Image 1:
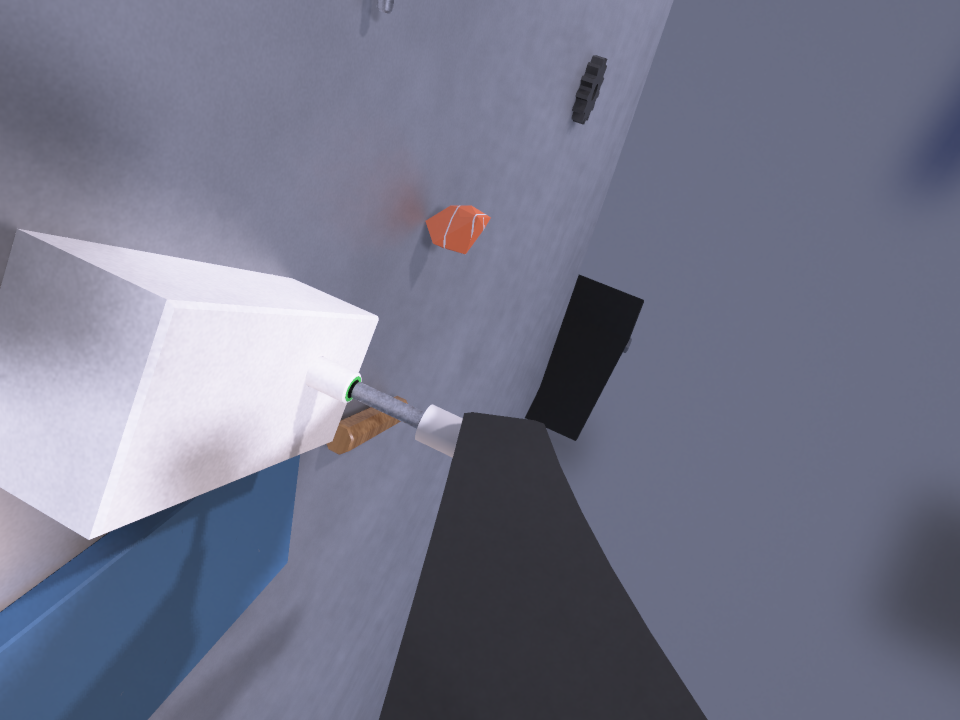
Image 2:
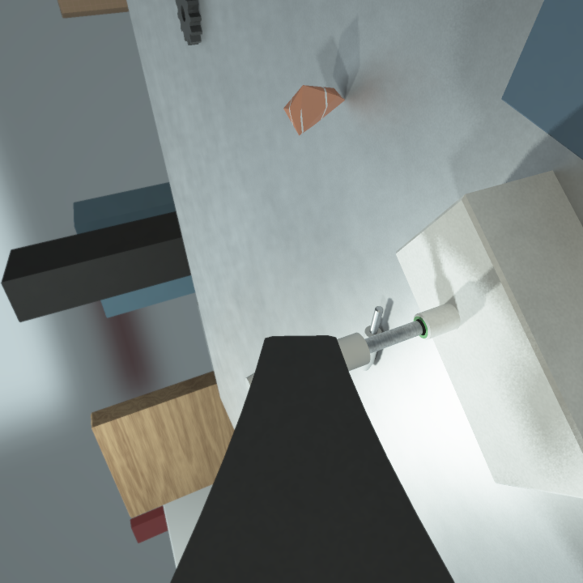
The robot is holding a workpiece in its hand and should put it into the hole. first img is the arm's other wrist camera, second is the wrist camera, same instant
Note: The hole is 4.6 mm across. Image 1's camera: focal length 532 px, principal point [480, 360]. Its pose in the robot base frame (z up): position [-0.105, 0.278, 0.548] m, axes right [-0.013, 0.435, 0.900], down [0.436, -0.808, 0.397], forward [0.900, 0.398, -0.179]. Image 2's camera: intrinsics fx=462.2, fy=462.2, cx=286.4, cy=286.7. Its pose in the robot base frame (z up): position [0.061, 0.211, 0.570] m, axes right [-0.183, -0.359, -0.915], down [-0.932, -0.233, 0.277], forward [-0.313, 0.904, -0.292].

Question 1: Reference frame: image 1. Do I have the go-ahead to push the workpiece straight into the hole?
Yes. It's lined up and straight, so push it straight in.
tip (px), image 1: [354, 388]
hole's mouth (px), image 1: [353, 388]
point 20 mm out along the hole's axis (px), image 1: [431, 426]
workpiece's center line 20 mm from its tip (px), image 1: [432, 426]
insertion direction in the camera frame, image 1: [-0.90, -0.40, 0.18]
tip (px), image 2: [419, 327]
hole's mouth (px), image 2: [420, 327]
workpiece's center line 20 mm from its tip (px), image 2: [354, 350]
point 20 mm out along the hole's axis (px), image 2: [355, 350]
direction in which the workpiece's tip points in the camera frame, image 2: [0.92, -0.28, 0.29]
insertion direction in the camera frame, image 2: [0.92, -0.28, 0.29]
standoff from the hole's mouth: 0.2 mm
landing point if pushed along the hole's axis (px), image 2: [420, 326]
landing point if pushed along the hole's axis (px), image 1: [353, 388]
